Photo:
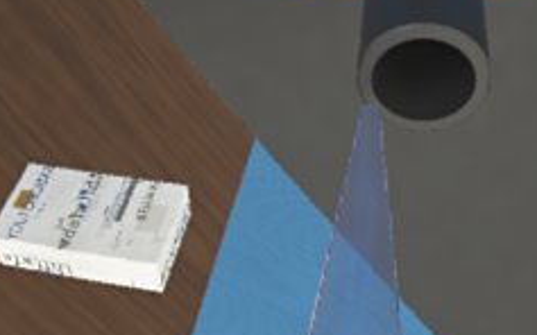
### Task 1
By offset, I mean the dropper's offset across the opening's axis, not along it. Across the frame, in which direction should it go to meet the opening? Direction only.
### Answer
right
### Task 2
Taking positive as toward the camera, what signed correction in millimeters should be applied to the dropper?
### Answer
+3 mm
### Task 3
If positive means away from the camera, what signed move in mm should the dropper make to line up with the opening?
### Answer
-3 mm
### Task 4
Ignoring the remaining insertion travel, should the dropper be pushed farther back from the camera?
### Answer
No.
